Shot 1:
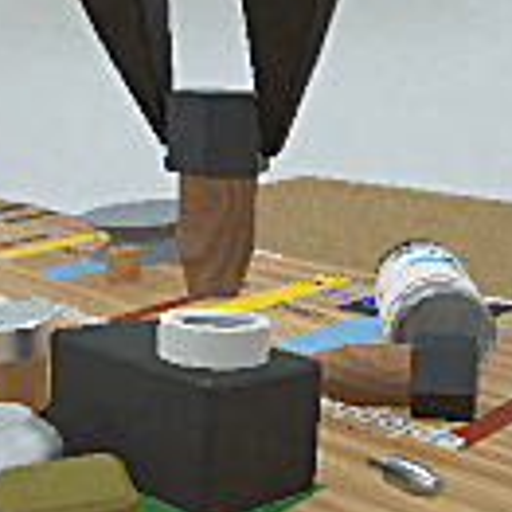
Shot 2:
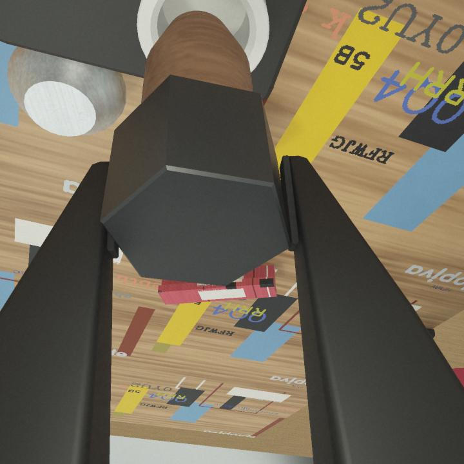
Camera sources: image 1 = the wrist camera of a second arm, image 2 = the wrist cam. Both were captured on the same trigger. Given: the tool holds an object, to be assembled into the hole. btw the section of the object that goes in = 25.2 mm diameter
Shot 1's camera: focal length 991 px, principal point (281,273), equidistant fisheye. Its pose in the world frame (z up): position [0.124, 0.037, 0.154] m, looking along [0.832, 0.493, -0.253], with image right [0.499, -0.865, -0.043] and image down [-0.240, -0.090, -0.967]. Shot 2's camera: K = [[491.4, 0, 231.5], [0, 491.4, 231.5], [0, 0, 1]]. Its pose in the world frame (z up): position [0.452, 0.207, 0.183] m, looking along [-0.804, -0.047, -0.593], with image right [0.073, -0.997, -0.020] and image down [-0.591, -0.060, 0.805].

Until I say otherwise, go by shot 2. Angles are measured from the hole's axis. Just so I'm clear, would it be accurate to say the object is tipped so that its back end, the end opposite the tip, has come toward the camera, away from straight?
No
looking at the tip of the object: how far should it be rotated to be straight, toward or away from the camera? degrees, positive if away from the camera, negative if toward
+5.1°
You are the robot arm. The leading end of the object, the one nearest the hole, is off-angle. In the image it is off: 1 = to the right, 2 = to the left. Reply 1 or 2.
2
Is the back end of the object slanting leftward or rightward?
It slants rightward.
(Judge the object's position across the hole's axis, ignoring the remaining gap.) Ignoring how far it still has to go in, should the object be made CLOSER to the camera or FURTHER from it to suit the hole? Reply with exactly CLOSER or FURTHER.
FURTHER
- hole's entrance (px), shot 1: (215,318)
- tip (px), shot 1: (213,293)
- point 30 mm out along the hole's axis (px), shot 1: (219,226)
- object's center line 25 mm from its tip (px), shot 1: (216,217)
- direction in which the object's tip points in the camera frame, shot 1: [-0.05, 0.97, 0.23]
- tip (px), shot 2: (197,42)
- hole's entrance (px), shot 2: (203,32)
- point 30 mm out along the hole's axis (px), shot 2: (201,87)
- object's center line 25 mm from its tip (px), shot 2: (198,100)
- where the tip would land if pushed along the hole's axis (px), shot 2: (198,29)
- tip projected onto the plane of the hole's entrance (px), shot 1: (212,317)
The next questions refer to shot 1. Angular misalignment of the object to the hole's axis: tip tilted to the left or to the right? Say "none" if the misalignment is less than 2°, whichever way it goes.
none
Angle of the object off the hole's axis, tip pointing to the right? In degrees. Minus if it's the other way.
1.1
